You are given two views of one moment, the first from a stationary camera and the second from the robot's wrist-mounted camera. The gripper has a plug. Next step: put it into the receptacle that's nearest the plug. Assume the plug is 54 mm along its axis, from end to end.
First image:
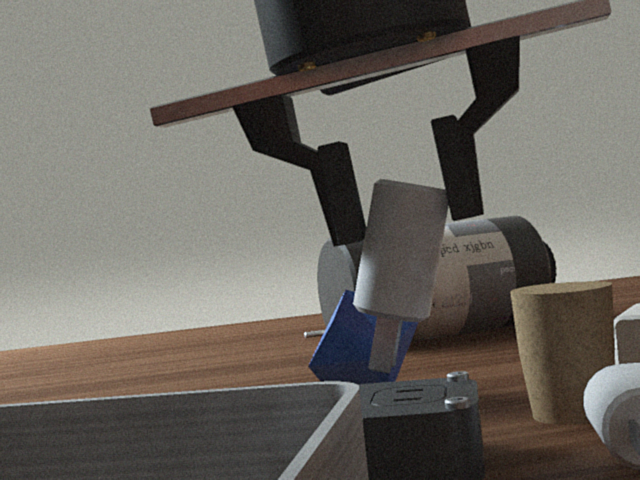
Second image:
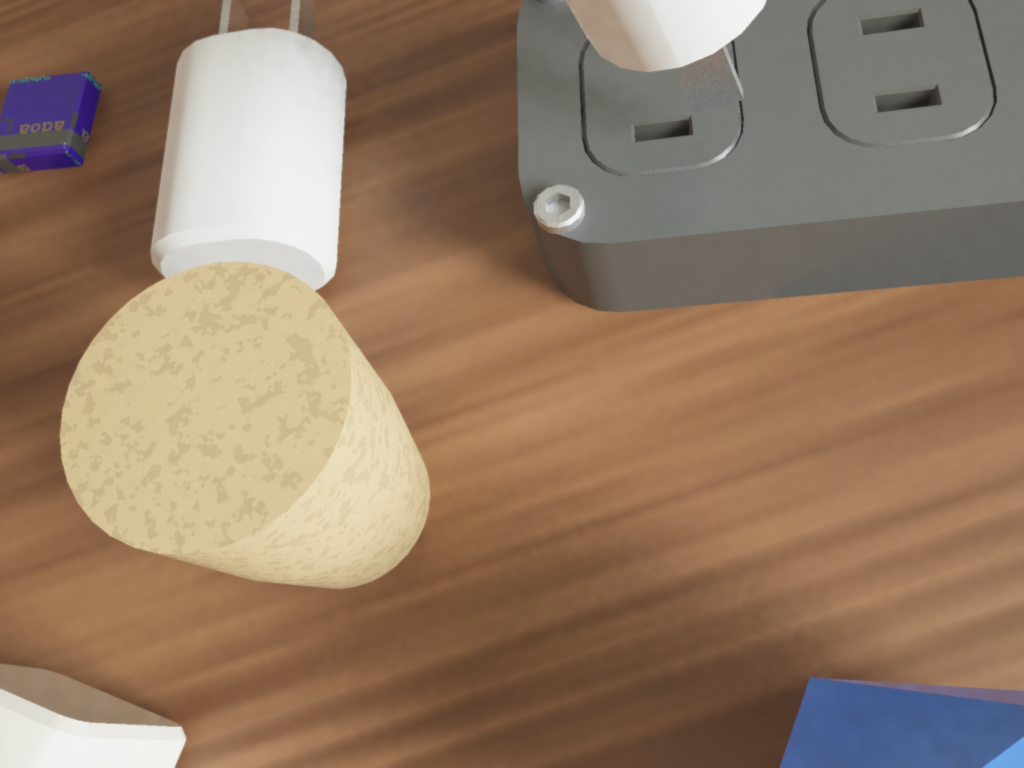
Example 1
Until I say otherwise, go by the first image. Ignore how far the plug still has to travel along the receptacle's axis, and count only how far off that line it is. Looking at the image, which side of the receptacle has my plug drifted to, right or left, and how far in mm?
Left, 7.1 mm
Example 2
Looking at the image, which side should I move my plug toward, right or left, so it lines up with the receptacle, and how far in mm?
Right, 7.1 mm
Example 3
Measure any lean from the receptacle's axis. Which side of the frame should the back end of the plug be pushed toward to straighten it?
Left
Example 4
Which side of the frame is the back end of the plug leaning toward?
Right
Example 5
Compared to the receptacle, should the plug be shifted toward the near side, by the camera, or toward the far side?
Toward the near side, 3.6 mm.
